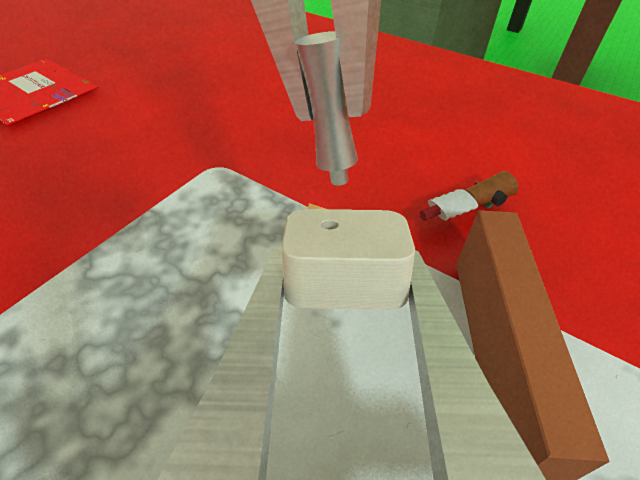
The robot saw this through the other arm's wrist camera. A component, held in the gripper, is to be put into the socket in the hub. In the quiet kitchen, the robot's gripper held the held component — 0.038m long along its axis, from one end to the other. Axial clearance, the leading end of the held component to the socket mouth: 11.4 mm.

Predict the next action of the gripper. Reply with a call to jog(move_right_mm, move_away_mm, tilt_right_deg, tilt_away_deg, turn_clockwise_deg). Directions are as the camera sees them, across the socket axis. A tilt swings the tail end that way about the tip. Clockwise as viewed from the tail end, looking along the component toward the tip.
jog(-2.5, -4.8, 9, 4, 0)
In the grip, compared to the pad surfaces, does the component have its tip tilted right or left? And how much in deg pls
Left, 6 degrees
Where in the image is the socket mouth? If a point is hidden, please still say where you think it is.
(329, 224)
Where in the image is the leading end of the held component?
(339, 181)
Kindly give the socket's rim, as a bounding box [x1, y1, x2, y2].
[320, 220, 338, 229]
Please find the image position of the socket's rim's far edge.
(329, 220)
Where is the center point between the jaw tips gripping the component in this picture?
(333, 117)
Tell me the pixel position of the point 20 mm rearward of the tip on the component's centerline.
(330, 112)
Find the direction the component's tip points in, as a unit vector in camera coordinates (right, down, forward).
[0.15, 0.79, 0.59]
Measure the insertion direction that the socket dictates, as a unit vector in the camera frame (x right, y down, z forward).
[-0.01, 0.84, 0.54]
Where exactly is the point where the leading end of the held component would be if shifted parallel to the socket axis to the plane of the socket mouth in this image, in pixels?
(338, 216)
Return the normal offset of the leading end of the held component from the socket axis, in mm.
5.4 mm
